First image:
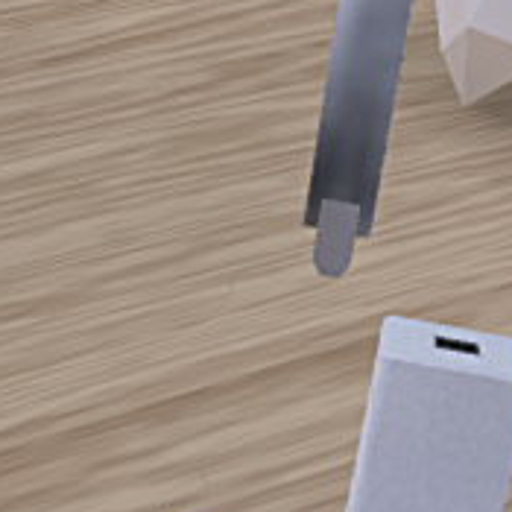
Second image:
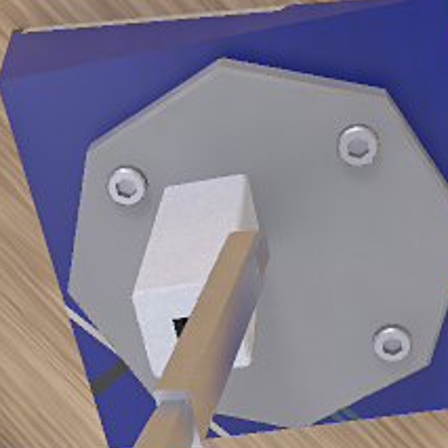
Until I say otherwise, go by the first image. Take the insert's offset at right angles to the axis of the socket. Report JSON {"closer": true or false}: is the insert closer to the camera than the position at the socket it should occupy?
{"closer": false}
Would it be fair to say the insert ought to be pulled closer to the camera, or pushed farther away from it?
pulled
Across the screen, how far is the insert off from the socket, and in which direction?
13 mm to the left
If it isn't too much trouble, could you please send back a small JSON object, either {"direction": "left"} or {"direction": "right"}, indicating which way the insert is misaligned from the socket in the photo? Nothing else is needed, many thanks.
{"direction": "left"}
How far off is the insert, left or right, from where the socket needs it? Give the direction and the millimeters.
13 mm left
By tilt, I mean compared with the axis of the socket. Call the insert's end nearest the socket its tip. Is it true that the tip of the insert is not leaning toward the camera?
Yes
